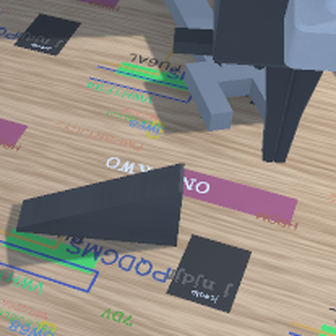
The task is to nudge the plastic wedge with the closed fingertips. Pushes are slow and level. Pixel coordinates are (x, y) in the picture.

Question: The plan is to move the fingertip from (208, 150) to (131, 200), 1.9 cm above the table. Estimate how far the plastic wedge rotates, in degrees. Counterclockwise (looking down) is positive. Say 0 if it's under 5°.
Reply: -10
